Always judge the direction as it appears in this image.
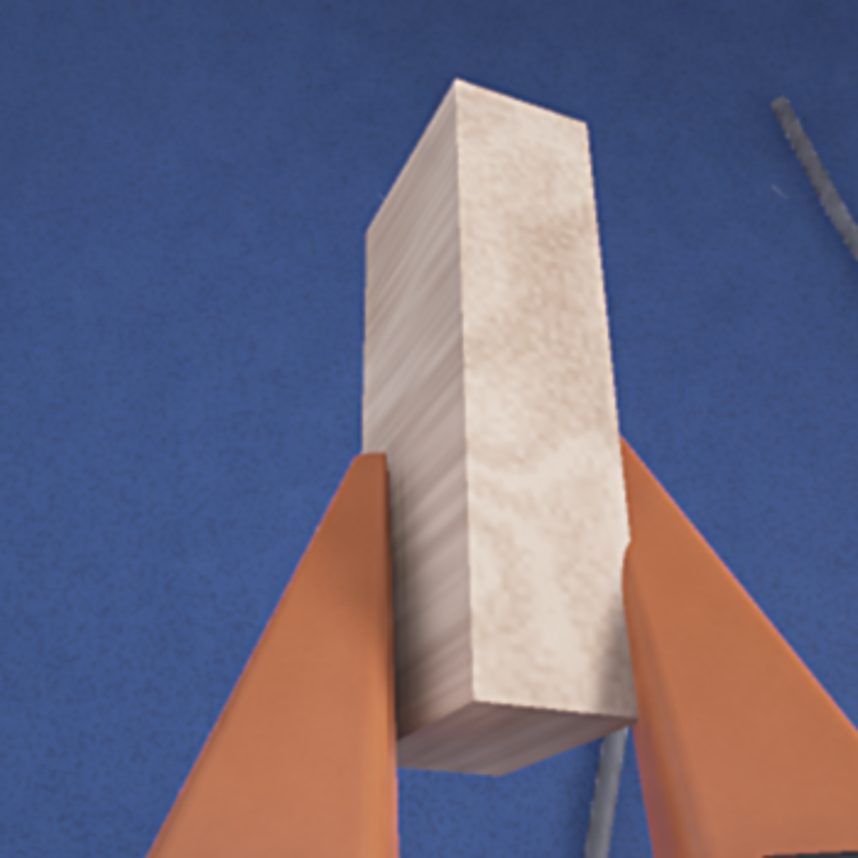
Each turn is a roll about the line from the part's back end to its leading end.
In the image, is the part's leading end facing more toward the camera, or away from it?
away
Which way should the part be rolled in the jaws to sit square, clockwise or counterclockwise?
counterclockwise
